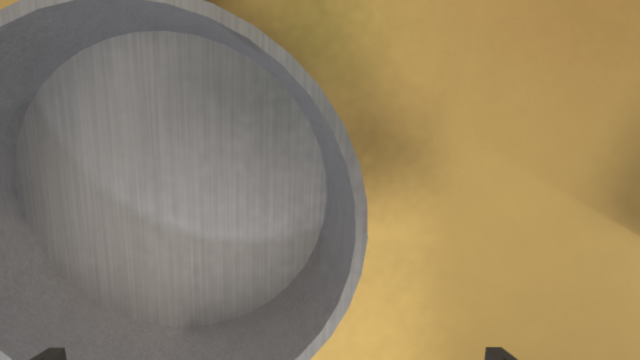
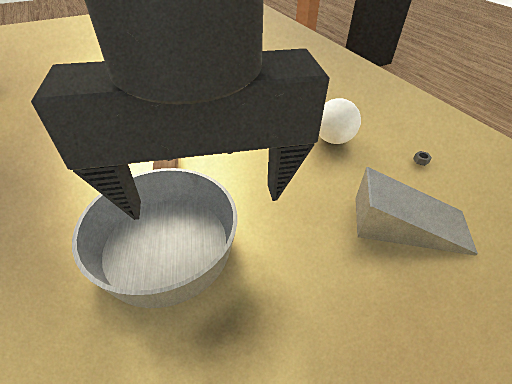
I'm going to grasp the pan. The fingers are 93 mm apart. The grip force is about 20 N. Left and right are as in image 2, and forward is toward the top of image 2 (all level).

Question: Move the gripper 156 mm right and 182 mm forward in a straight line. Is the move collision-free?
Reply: Yes.
